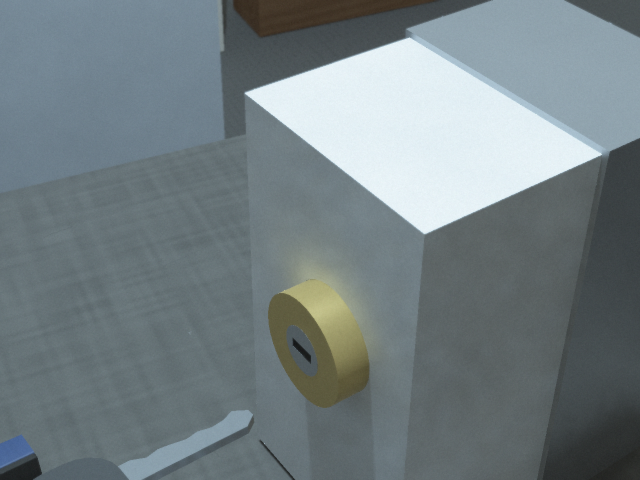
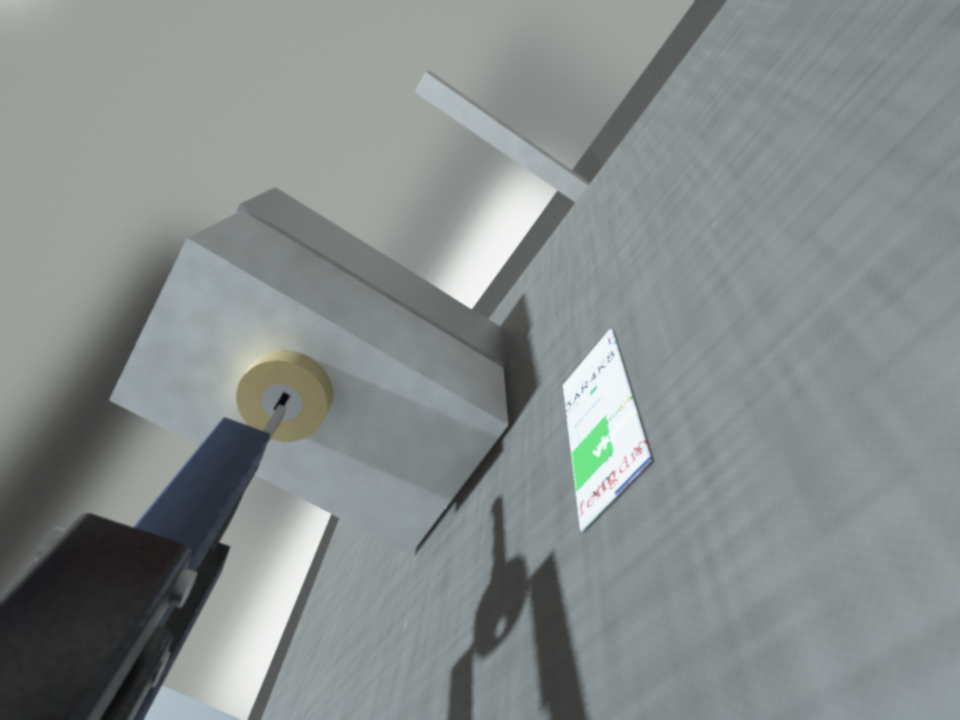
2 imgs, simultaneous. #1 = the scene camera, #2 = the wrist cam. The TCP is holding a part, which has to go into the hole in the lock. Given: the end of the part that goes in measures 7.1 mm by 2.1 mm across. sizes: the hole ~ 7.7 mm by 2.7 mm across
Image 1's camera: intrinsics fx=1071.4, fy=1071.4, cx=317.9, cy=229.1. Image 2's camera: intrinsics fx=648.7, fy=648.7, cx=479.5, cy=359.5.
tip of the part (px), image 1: (251, 416)
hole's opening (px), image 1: (301, 350)
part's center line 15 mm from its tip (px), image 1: (192, 445)
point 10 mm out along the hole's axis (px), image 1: (266, 367)
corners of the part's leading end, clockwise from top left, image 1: (248, 410), (253, 414), (254, 422), (249, 417)
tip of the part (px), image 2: (281, 411)
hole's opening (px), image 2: (281, 402)
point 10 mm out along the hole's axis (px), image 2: (272, 416)
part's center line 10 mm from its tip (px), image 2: (271, 428)
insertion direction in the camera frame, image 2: [0.00, -0.38, 0.92]
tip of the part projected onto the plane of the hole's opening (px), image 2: (299, 382)
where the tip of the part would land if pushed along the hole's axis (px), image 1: (324, 379)
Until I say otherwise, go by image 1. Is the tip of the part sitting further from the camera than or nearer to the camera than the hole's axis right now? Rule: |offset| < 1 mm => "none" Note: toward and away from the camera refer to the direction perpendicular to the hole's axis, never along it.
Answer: nearer
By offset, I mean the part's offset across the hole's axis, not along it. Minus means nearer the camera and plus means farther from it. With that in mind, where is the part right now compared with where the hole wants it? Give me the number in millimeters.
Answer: -4.8 mm
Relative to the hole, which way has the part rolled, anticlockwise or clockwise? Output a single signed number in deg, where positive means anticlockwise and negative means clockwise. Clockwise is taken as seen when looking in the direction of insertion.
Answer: +10
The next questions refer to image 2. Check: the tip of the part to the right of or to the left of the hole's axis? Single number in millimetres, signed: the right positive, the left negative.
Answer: +6.5
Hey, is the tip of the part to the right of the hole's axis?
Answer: yes
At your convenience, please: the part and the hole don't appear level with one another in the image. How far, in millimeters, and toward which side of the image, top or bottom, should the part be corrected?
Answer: Toward the bottom, 7.0 mm
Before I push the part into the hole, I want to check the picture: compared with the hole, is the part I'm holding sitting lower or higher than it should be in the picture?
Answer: higher
